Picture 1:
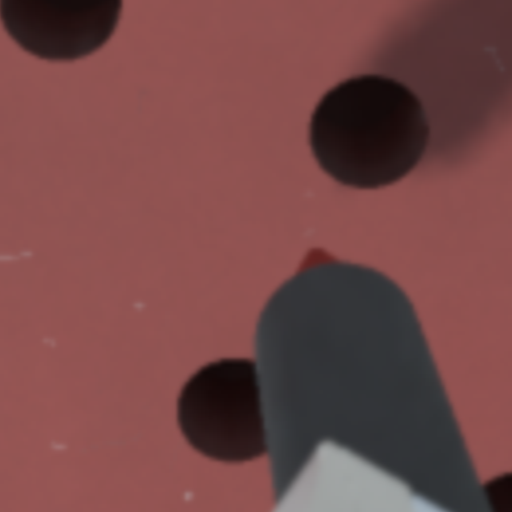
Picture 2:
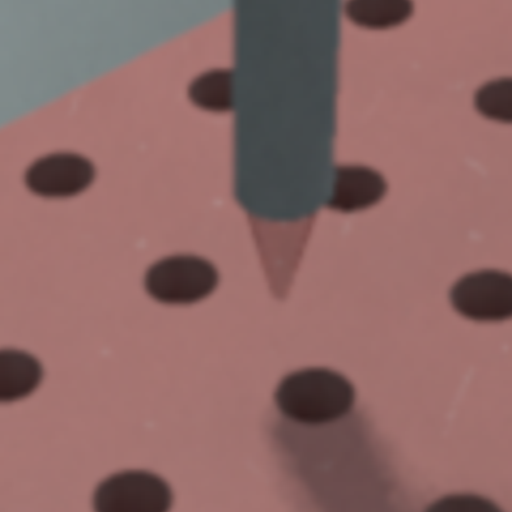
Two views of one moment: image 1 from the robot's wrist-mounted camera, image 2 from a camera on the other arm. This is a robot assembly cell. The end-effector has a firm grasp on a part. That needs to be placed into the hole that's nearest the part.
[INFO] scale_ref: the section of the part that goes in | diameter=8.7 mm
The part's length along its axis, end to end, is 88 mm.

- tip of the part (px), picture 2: [279, 295]
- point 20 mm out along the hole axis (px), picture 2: [315, 261]
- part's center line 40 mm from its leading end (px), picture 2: [287, 10]
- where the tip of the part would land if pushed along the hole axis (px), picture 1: [310, 215]
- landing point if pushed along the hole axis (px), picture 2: [280, 352]
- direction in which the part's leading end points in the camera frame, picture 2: [0.10, 0.58, 0.81]
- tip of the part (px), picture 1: [316, 258]
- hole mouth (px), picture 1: [368, 132]
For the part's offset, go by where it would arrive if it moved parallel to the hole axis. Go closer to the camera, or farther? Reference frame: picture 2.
Closer.
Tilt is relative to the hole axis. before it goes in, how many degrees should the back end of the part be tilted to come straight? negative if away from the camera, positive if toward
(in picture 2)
-3°
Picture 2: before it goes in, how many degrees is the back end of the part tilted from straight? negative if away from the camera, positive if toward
+3°
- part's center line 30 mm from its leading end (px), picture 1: [360, 430]
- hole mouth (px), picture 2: [314, 395]
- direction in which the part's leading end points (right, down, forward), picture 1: [-0.08, -0.22, 0.97]
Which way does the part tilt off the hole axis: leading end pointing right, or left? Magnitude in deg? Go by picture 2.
left, 2 deg
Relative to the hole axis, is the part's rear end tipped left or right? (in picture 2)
right
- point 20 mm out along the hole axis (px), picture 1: [391, 225]
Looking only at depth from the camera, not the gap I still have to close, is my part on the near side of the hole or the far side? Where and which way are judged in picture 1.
It's on the far side.
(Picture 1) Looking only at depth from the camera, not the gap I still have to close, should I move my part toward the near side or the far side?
Toward the near side.
